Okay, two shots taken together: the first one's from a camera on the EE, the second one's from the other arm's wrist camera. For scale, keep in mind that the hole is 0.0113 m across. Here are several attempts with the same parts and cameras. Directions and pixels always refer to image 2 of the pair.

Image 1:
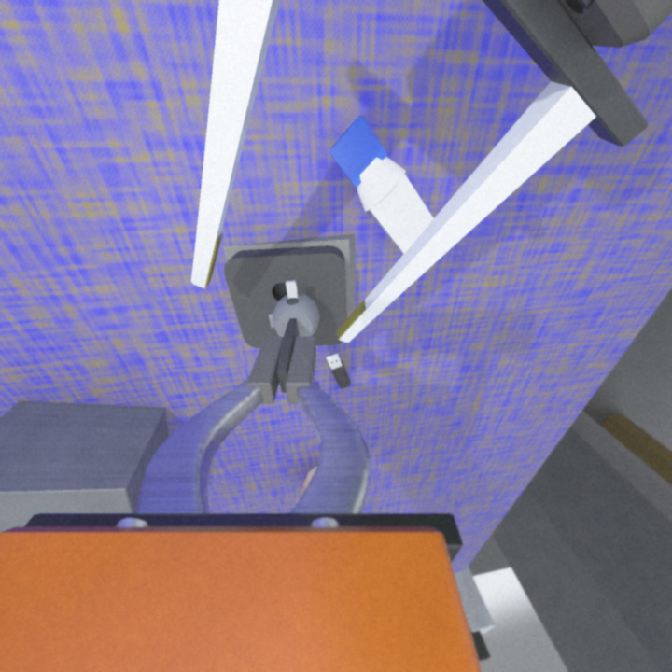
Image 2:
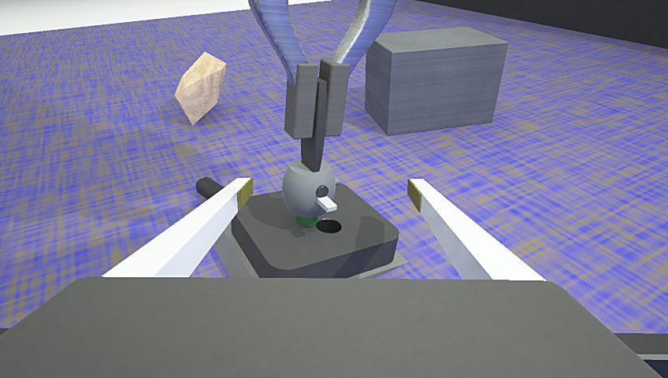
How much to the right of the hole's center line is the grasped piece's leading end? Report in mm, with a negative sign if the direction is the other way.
-10.1
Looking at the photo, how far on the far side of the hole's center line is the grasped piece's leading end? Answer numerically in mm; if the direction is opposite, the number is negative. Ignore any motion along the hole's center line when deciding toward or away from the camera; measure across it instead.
-0.4
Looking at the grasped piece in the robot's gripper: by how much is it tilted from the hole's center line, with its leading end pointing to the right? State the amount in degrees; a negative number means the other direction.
1
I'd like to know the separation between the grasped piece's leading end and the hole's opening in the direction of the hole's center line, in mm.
1.6 mm

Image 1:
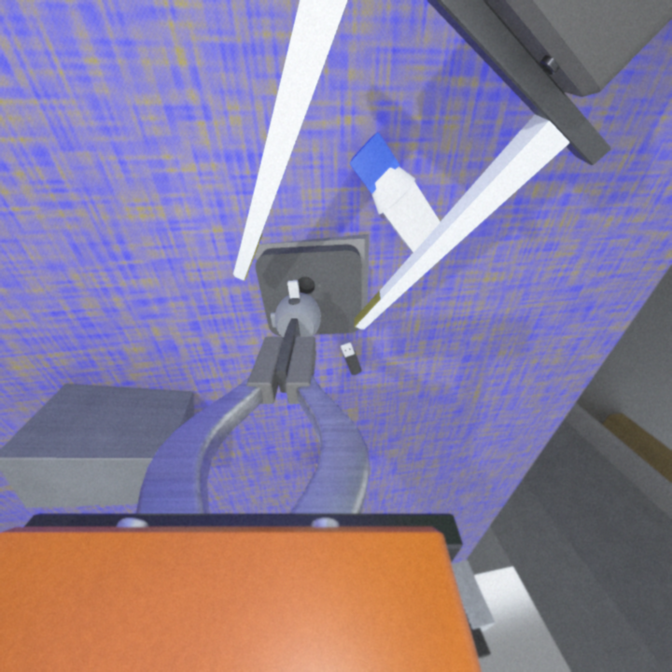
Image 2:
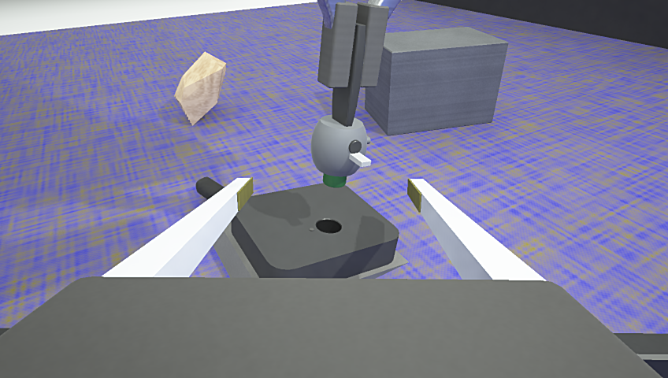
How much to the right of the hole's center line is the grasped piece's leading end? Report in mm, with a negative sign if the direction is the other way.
0.0
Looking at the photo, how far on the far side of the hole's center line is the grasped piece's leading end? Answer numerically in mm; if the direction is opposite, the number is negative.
0.0
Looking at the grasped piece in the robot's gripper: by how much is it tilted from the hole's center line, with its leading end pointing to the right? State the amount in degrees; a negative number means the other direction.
0
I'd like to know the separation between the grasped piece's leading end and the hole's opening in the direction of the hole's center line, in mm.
22.0 mm

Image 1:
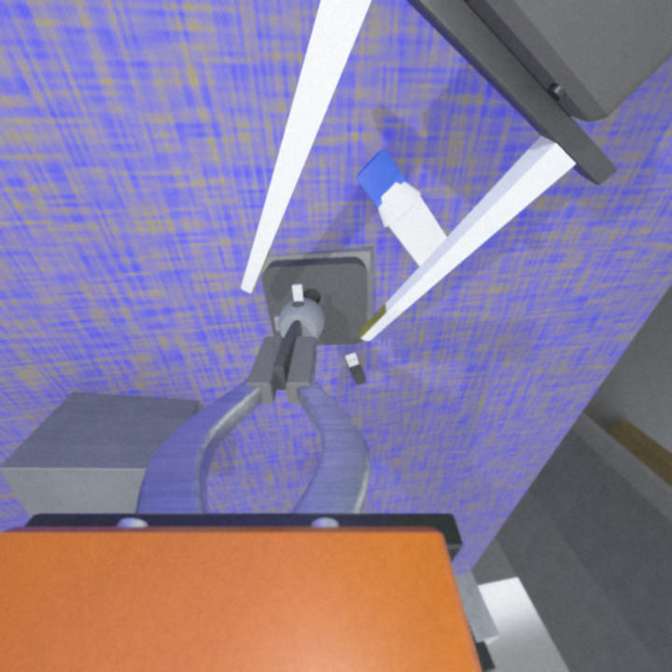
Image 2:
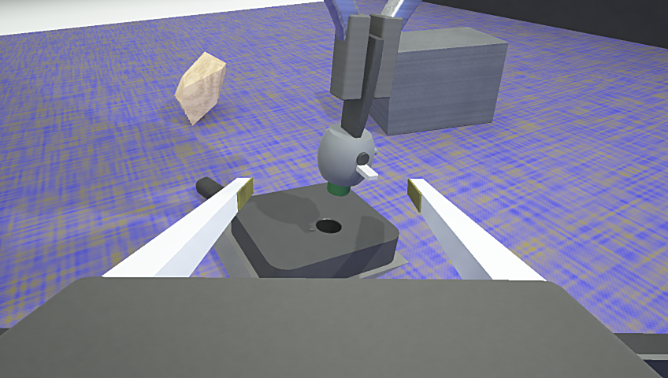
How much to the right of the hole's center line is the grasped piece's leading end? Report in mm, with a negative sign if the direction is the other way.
1.9
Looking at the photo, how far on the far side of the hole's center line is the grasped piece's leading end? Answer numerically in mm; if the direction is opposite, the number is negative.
-1.6
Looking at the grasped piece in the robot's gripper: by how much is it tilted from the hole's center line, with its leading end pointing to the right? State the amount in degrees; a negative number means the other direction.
-4
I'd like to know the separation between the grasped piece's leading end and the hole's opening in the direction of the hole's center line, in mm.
19.4 mm
